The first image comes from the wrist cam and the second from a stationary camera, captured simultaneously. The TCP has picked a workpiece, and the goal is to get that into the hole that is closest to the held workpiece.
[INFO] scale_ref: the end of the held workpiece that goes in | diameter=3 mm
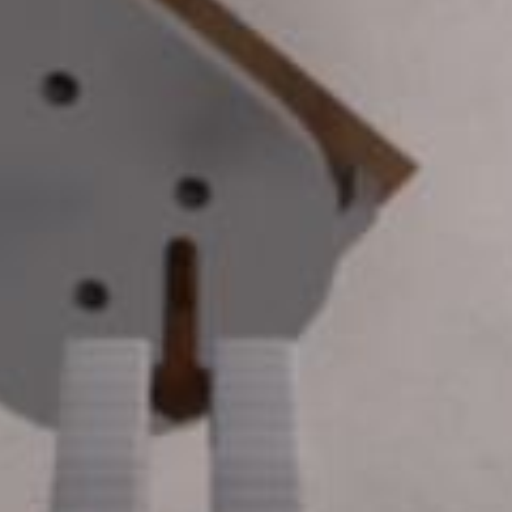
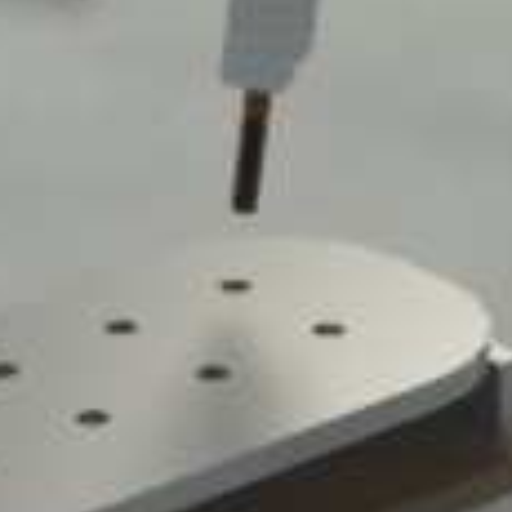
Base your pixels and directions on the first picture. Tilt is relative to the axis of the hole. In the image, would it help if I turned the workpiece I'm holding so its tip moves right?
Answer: Yes

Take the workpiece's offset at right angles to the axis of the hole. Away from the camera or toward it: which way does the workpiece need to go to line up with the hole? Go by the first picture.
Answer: toward

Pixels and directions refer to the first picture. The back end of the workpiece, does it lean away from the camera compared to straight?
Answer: Yes
